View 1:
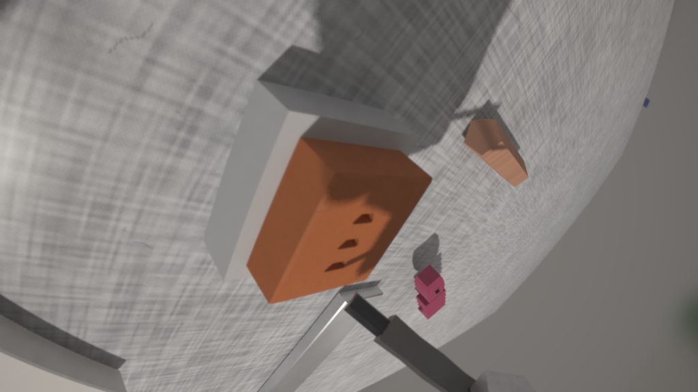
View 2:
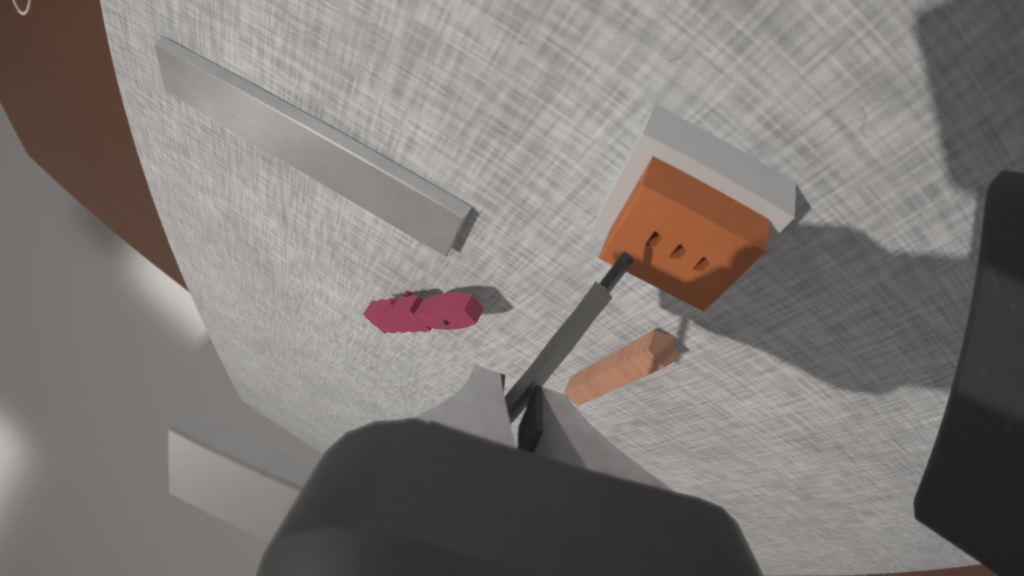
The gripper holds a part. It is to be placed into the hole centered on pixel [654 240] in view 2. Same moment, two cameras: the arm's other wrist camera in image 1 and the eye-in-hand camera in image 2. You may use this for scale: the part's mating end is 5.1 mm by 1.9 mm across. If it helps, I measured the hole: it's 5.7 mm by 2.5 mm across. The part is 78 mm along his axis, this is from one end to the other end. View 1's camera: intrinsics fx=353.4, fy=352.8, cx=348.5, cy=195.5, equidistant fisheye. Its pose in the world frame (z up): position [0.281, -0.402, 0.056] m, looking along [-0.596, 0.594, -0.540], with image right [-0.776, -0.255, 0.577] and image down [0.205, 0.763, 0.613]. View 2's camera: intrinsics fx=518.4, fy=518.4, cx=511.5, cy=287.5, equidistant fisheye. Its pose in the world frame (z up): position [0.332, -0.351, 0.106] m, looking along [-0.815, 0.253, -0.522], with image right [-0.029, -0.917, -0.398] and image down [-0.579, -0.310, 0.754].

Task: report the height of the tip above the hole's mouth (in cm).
0.66 cm

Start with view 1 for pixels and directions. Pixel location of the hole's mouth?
(336, 266)

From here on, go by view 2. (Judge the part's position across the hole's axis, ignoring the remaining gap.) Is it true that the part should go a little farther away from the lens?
No

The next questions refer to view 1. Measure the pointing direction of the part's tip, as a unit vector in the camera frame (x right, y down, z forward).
[-0.74, -0.67, 0.00]

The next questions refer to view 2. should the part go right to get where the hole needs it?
yes

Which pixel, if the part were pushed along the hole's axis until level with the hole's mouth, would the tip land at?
(637, 236)

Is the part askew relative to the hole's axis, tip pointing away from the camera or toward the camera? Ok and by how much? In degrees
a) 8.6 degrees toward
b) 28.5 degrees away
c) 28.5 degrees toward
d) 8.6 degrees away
c

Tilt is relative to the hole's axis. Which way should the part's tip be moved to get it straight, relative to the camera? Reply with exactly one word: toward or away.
away

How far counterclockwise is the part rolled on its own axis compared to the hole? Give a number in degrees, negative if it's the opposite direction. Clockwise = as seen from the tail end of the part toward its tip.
+25.0

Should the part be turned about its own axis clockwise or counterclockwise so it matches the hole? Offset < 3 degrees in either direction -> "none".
clockwise

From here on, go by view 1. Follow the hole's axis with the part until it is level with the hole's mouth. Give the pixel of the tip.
(333, 277)

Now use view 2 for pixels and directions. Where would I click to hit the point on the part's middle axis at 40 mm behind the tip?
(519, 397)

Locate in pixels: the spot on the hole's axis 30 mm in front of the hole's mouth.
(617, 346)

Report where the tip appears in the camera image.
(629, 256)

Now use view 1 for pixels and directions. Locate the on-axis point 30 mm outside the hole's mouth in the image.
(431, 381)

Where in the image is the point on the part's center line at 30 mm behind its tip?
(448, 378)

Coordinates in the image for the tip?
(351, 300)

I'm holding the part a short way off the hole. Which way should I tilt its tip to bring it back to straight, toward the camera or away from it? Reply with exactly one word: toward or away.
away
